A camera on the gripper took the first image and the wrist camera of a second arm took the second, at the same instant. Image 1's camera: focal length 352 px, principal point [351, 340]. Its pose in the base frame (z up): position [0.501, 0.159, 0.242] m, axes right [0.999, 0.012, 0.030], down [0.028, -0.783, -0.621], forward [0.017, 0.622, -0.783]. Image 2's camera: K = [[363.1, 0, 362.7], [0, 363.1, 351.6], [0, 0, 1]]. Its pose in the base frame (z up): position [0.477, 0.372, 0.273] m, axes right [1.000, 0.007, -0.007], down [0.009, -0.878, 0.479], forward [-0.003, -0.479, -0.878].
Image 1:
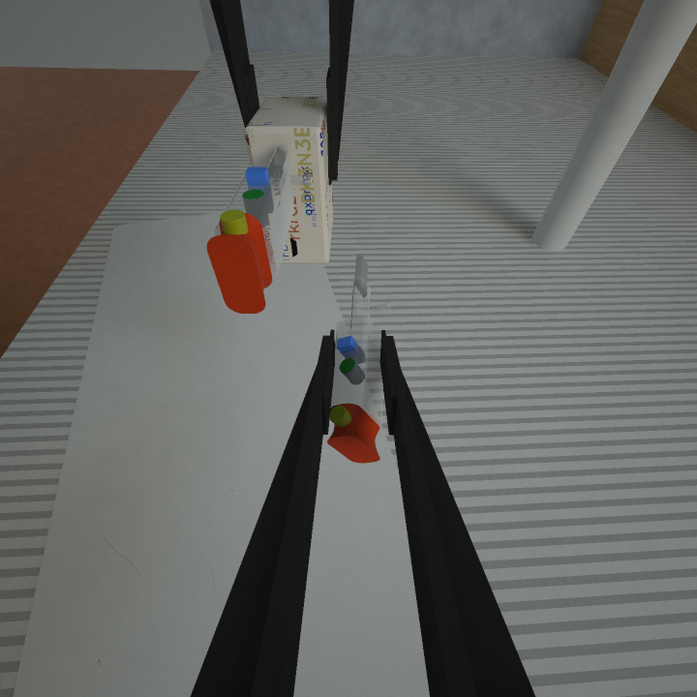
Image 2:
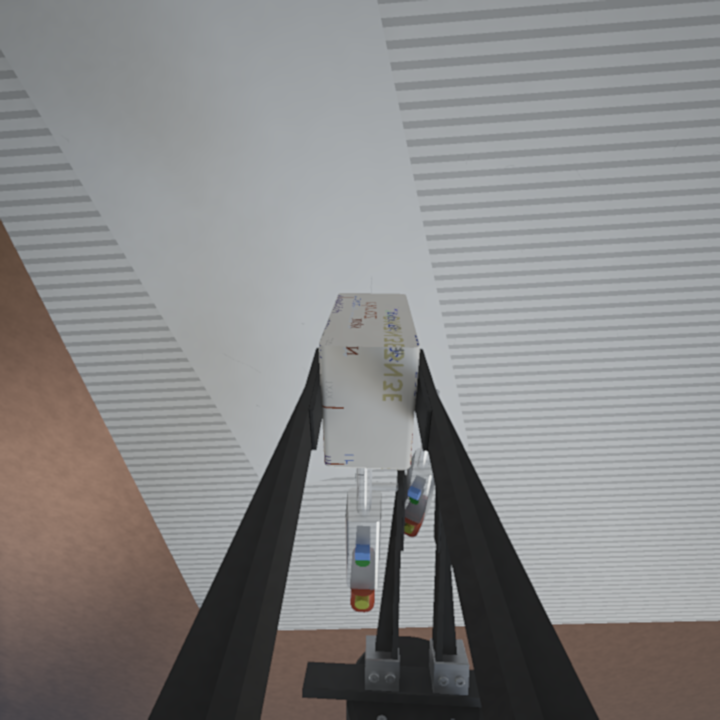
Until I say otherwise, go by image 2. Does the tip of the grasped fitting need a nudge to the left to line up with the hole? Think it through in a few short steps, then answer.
Leading end at [435, 394], hole at [367, 395]
Gap along the axis ≈ 1.3 mm
Pushed straight in, it lands at [436, 391]
Its miss has a component of 68.4 px to the right
Scale that way ≈ 2.38 px/mm
Offset = 68.4 / 2.38 = 28.7 mm
=> yes
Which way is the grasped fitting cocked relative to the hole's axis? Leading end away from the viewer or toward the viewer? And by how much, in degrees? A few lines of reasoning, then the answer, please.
Leading end at [435, 394]
50 mm back along its center line: [421, 475]
If it were straight, that would be at [426, 483]
The difference has a component of 6.9 px away from the viewer
At about 1.46 px/mm, that's 6.9 / 1.46 = 4.7 mm
Its tail end leans asin(4.7 / 50) = 5° that way, so its leading end points toward the viewer
=> toward, 5 deg
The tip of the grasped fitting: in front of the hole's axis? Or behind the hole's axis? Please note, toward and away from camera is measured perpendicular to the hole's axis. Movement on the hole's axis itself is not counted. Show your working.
Image 2: leading end at [435, 394], hole at [367, 395]
Image 1: leading end at [362, 260], hole at [294, 247]
Let g be the gap along the axis, d the offset away from image 2's camera, and s the offset to the right in image 2
s ≈ 28.7 mm
In image 2 it looks -1.2 mm out along the axis: 0.86 g - 0.51 d + 0.06 s = -1.2
In image 1 it looks -2.5 mm out along the axis: 0.55 g + 0.77 d - 0.32 s = -2.5
Solving: g = 1.2 mm, d = 7.8 mm
=> behind
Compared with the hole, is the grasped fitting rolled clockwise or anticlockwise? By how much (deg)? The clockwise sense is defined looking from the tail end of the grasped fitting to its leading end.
anticlockwise, 26 deg
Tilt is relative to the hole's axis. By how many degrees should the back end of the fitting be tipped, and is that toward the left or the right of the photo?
3°, toward the right.
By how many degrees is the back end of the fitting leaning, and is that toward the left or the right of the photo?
3°, toward the left.
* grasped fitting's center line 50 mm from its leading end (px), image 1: [358, 354]
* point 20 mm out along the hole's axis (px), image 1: [288, 275]
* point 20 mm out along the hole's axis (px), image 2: [366, 435]
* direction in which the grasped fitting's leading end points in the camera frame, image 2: [0.04, -0.87, -0.49]
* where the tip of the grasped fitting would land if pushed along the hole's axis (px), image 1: [362, 258]
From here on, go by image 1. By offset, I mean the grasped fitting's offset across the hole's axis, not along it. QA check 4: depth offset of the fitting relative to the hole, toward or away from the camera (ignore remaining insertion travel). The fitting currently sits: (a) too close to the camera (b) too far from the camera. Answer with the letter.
b
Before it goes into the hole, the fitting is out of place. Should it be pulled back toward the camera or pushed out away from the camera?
Pulled back
